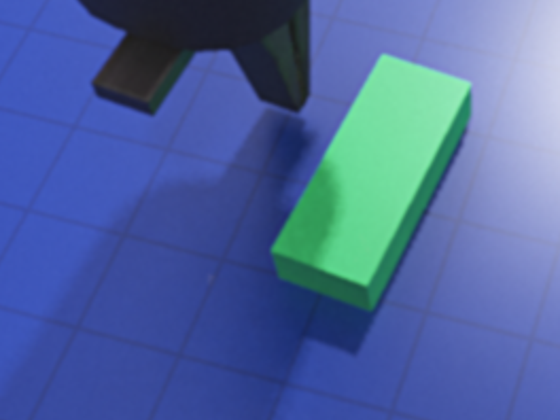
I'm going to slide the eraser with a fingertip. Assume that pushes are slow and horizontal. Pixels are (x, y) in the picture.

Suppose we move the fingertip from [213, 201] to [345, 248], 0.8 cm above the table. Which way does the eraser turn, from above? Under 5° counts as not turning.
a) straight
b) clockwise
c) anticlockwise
c
